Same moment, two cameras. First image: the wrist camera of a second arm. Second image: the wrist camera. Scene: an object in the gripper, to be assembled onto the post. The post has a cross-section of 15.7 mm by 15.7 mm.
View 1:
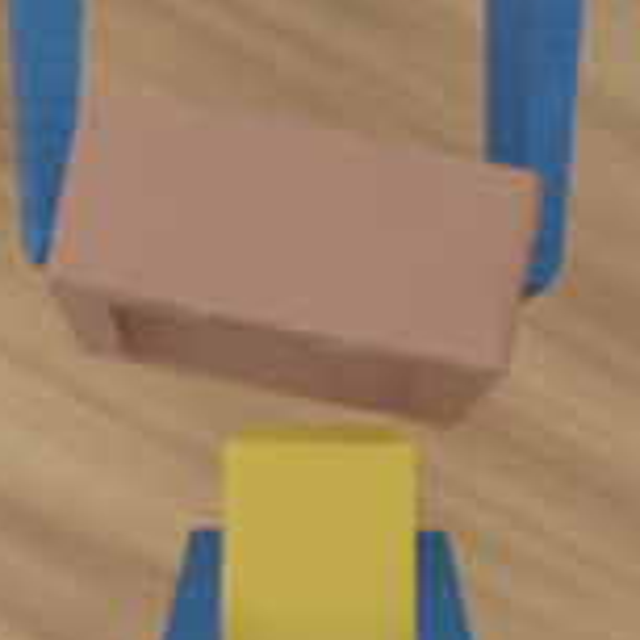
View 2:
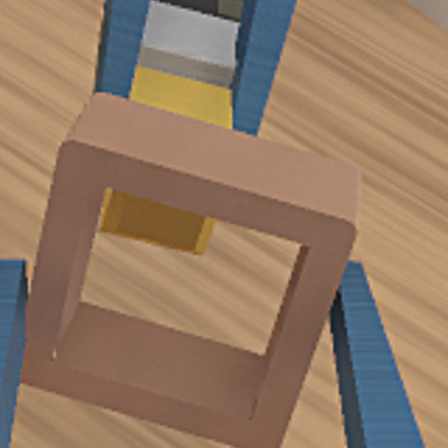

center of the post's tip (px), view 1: (319, 437)
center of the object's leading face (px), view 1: (271, 363)
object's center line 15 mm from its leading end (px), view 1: (304, 198)
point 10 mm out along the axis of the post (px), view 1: (320, 325)
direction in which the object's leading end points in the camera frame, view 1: [-0.20, 0.98, -0.05]
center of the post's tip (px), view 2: (166, 209)
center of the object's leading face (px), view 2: (194, 247)
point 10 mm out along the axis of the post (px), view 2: (165, 250)
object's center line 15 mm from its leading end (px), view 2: (176, 302)
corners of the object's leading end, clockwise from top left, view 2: (91, 87), (366, 167), (287, 391), (41, 318)
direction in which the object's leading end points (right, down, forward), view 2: [0.17, -0.49, 0.85]
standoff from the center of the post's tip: 6.7 mm
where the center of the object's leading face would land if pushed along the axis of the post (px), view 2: (194, 219)
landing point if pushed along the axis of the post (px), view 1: (269, 438)

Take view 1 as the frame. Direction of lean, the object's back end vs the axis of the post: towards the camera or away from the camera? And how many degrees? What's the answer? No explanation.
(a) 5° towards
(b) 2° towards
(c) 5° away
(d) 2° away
a

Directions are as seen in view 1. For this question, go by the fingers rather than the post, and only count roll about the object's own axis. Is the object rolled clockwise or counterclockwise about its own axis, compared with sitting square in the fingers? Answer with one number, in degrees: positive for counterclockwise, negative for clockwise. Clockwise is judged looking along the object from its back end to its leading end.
-13

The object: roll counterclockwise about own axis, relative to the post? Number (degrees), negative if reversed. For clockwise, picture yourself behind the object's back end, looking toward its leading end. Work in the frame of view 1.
3

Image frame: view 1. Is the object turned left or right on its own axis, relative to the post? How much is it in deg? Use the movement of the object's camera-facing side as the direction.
right, 3°

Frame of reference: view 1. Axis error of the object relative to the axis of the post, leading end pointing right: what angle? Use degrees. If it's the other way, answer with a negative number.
-11

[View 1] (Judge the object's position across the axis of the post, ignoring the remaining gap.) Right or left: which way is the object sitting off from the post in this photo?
left

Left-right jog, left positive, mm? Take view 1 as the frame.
-4.3 mm
